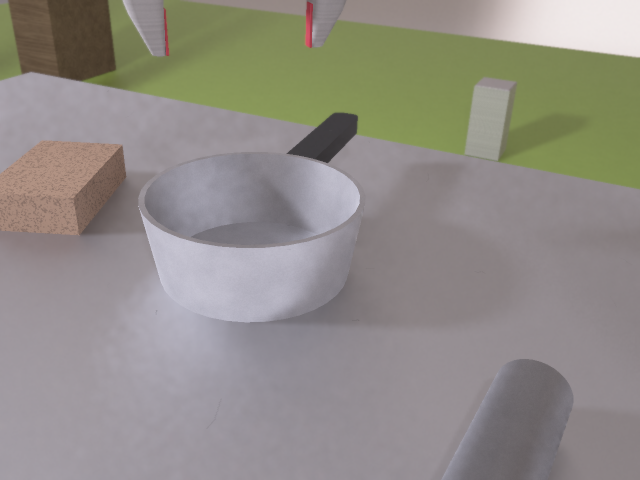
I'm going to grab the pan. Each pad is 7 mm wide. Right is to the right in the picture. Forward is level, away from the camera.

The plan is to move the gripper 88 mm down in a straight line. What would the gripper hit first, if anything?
The pan
